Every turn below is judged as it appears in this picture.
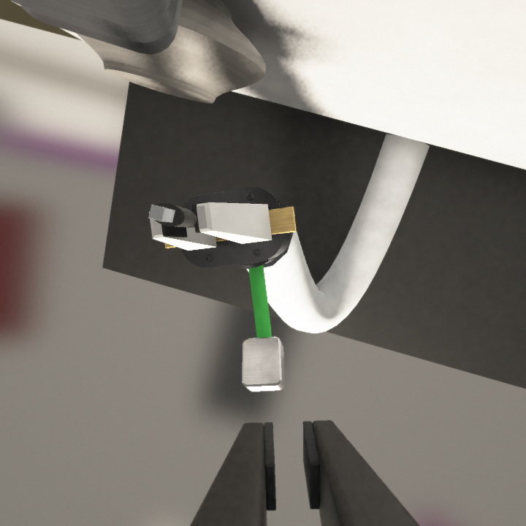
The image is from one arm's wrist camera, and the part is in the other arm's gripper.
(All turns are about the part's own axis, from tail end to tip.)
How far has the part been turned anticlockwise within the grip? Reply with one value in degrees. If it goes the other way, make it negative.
-22
